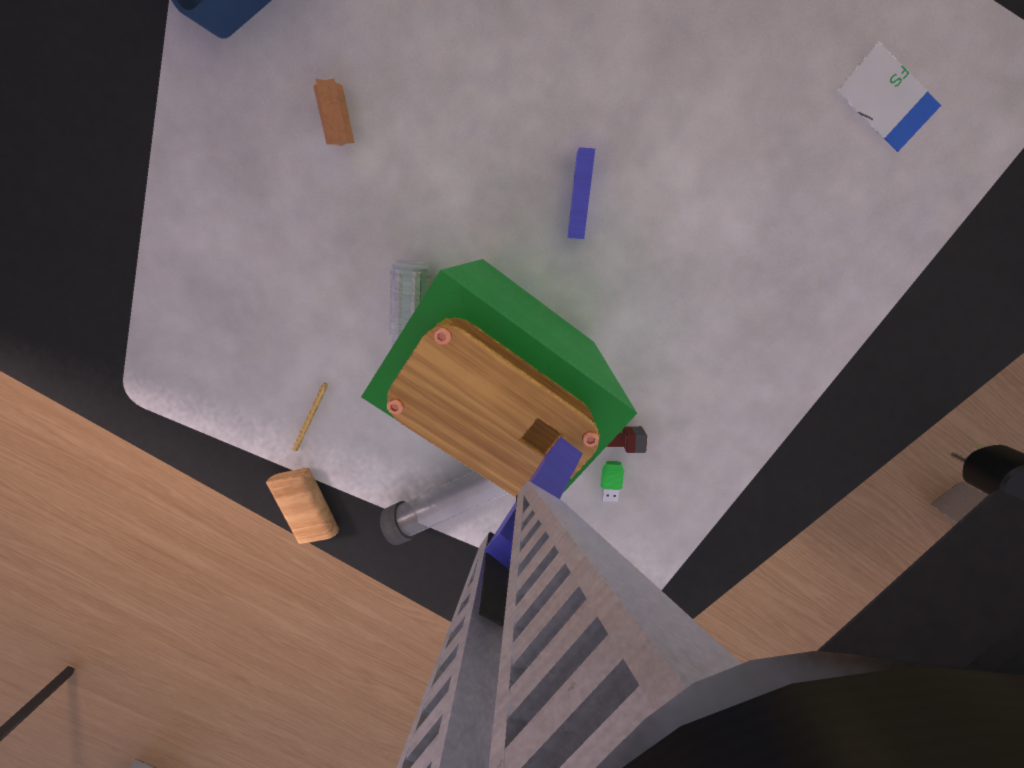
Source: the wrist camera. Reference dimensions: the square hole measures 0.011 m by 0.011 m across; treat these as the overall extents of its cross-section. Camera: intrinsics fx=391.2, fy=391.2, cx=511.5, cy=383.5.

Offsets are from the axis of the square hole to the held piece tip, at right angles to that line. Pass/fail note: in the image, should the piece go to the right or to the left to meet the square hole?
To the left
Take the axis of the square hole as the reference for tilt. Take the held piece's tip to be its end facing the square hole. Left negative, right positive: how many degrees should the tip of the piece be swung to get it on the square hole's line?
-22°
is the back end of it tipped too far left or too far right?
left
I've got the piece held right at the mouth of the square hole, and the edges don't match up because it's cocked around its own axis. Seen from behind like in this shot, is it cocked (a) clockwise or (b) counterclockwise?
b
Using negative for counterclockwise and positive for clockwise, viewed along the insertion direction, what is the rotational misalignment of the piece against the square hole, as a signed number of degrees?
-4°
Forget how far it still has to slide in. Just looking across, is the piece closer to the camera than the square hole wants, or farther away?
farther away
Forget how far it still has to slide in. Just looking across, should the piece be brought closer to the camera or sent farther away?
closer
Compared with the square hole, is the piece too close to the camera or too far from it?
Too far
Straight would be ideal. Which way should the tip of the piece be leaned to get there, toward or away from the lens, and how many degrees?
Away from the lens, 3°
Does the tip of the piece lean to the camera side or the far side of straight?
It leans to the camera side, by 3°.
